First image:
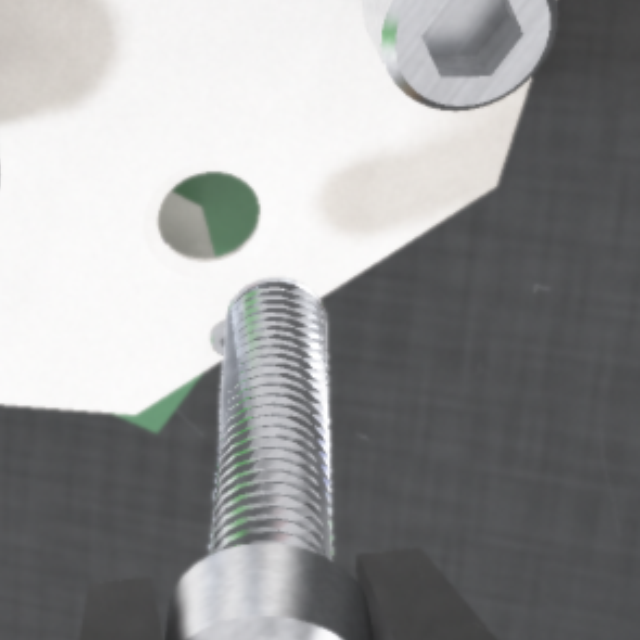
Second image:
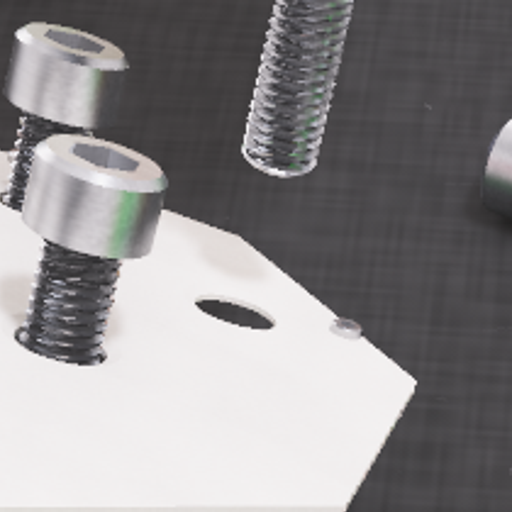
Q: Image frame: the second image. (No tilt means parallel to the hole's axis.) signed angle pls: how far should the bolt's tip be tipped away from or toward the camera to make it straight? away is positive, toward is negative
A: -10°
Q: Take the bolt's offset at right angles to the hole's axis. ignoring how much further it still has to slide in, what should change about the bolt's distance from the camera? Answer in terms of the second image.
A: make it closer
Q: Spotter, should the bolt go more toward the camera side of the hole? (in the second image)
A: Yes
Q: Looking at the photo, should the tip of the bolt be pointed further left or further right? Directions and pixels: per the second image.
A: It should be pointed further left.
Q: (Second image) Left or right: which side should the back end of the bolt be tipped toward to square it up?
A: Right
